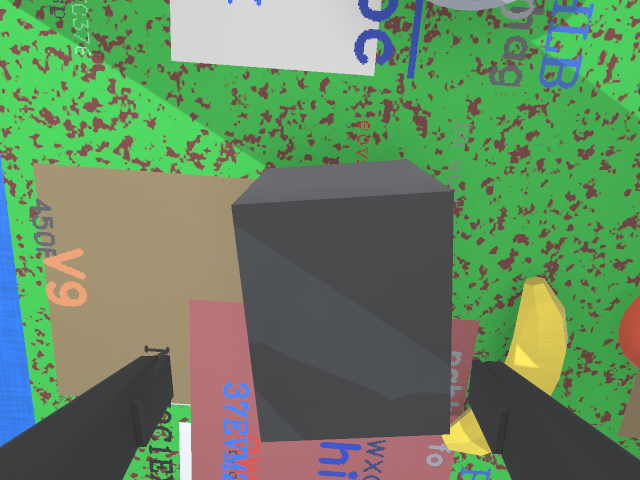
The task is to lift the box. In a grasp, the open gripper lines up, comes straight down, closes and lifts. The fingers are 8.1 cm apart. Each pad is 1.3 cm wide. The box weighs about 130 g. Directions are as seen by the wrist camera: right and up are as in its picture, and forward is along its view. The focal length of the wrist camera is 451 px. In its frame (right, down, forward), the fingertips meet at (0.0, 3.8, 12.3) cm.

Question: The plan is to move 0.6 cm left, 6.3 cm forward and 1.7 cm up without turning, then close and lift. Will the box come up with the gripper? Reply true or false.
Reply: false
